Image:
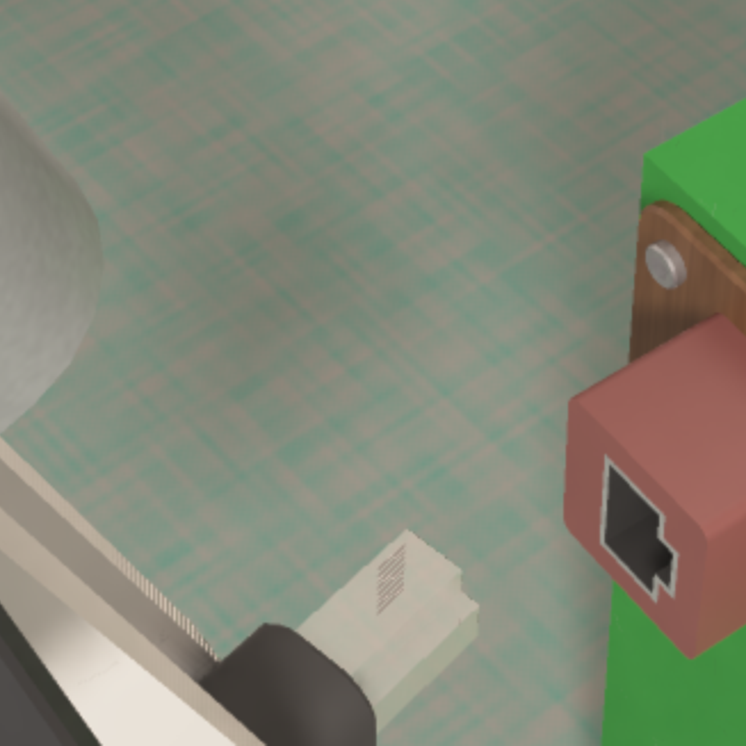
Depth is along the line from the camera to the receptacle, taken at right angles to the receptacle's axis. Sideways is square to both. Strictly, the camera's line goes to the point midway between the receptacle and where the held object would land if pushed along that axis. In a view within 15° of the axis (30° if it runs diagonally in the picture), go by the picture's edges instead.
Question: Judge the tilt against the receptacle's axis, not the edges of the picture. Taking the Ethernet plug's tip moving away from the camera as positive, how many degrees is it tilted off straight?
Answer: 6°
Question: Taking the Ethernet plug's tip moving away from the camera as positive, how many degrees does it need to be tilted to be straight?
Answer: -6°
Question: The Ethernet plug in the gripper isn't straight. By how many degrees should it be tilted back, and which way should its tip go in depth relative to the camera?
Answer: 6°, tip toward the camera
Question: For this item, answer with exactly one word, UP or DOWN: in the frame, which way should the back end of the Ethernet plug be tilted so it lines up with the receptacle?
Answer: UP
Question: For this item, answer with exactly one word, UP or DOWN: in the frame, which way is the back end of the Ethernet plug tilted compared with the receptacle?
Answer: DOWN
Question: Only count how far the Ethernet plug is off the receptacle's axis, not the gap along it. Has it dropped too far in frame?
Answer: No
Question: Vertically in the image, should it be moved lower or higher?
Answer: Lower
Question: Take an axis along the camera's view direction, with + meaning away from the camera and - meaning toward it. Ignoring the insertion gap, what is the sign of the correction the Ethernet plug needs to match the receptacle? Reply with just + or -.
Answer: -
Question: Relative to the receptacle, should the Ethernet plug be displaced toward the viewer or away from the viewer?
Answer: Toward the viewer
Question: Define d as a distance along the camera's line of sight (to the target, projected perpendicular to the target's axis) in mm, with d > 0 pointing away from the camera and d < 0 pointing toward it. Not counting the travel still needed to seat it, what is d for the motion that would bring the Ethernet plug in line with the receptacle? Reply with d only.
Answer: -1.0
